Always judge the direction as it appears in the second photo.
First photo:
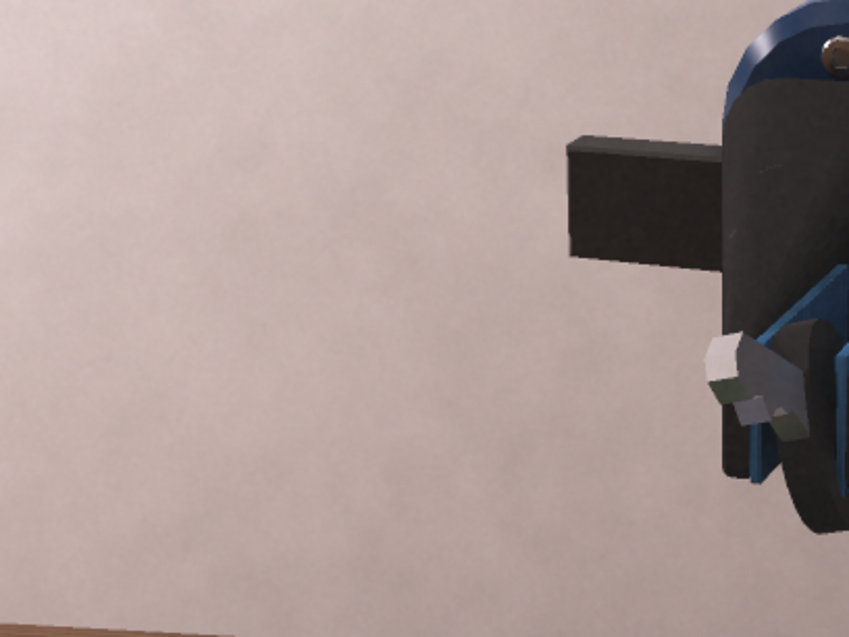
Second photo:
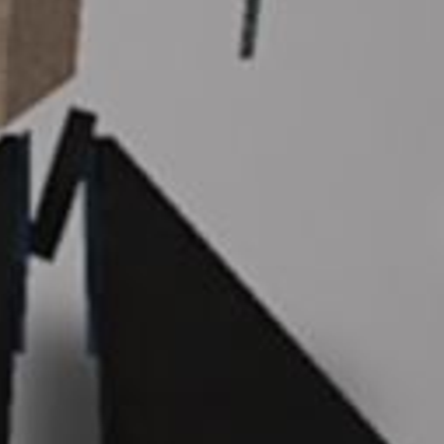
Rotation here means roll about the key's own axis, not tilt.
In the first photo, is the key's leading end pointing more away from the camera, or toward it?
toward
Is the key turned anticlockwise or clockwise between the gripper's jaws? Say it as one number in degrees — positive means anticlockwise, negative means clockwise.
-17
